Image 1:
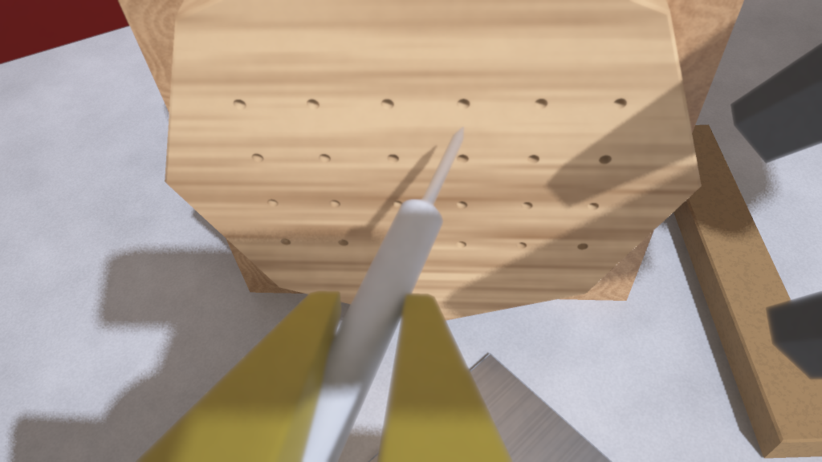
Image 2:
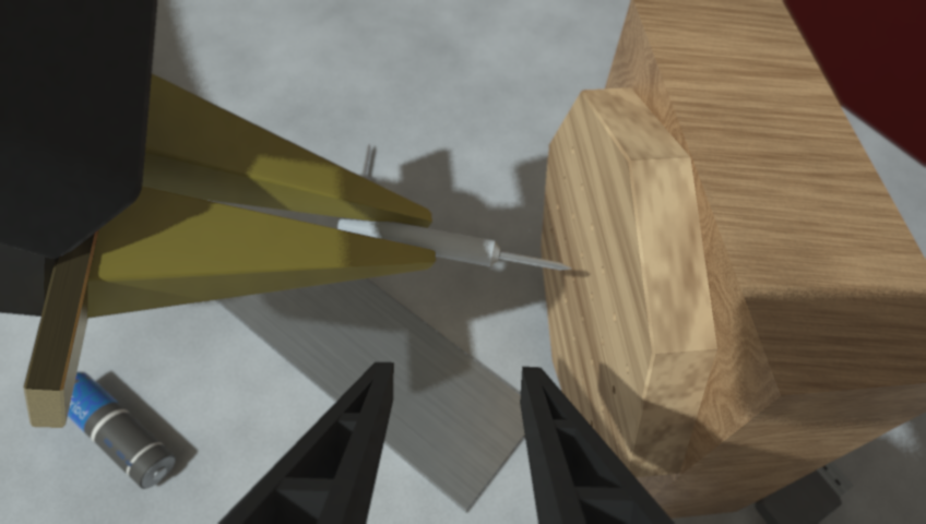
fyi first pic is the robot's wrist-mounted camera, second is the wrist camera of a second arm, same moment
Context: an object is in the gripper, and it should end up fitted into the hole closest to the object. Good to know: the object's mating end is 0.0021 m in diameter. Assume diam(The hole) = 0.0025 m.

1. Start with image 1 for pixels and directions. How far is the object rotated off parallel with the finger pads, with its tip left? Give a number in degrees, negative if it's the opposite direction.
-17
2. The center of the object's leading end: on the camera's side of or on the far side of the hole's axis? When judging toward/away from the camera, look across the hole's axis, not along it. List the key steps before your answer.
Image 1: tip at [463, 127], hole at [463, 104]
Image 2: tip at [571, 268], hole at [602, 270]
Let g be the gap along the axis, d the offset away from image 1's camera, and s the offset to the right in image 1
s ≈ 0.0 mm
In image 1 it looks 4.1 mm out along the axis: 0.64 g + 0.77 d = 4.1
In image 2 it looks 8.2 mm out along the axis: 0.96 g + 0.25 d - 0.15 s = 8.2
Solving: g = 9.1 mm, d = -2.3 mm
So: camera's side
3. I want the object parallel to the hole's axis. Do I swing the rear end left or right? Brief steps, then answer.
Tip at [463, 127]
50 mm back along its center line: [348, 370]
If it were straight, that would be at [459, 389]
The difference has a component of 112.9 px left
At about 7.65 px/mm, that's 112.9 / 7.65 = 14.8 mm
Its rear end leans asin(14.8 / 50) = 17° that way, so its tip points right
So: right
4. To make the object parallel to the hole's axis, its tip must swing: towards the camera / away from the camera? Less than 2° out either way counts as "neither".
neither
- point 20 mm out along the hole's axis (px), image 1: [462, 180]
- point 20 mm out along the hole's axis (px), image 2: [531, 275]
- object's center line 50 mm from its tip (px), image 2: [391, 234]
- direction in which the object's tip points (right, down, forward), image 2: [0.98, 0.19, -0.07]
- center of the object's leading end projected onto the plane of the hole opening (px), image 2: [604, 266]
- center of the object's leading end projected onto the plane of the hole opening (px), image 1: [463, 94]
